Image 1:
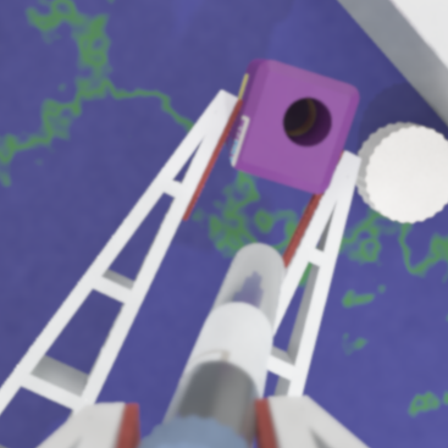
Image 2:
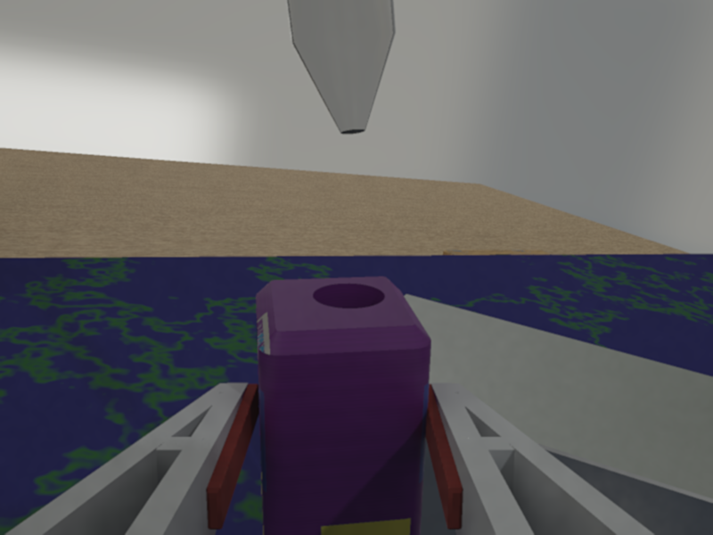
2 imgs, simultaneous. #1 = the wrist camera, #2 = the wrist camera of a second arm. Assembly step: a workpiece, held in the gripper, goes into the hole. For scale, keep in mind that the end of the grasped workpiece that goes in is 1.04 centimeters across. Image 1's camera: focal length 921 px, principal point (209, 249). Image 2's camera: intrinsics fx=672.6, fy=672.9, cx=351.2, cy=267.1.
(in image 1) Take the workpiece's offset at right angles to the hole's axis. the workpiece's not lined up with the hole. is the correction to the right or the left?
to the right
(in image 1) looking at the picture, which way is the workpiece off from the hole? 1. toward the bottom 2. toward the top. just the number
1
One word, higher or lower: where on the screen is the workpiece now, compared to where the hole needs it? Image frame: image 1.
lower
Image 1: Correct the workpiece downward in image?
No
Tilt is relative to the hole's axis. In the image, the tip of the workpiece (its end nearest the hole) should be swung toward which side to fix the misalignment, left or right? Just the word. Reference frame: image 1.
left
